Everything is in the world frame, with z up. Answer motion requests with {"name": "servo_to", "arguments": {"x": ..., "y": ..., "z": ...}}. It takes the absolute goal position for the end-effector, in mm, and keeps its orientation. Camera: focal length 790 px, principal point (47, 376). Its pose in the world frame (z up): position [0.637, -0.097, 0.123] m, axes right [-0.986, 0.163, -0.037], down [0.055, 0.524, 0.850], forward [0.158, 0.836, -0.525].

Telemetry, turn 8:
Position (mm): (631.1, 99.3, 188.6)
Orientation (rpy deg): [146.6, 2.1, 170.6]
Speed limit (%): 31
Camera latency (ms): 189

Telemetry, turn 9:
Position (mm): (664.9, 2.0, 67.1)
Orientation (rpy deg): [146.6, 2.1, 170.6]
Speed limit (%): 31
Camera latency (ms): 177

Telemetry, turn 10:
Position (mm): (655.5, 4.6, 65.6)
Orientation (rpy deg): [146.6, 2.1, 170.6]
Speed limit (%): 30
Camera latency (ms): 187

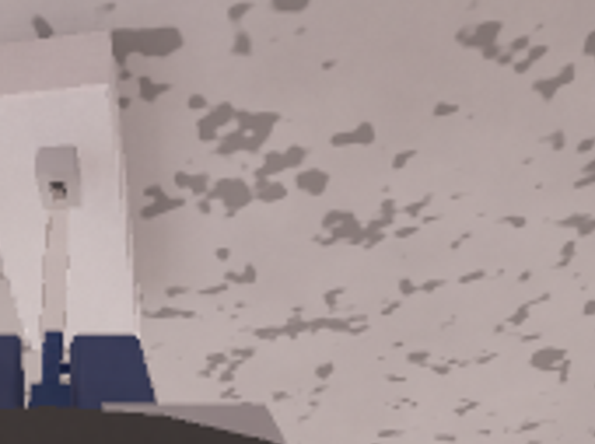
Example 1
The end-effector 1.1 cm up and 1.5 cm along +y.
{"name": "servo_to", "arguments": {"x": 655.5, "y": 19.6, "z": 76.6}}
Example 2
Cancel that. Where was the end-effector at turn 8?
(631.1, 99.3, 188.6)
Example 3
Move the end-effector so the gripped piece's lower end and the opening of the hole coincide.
{"name": "servo_to", "arguments": {"x": 655.5, "y": 4.4, "z": 64.1}}
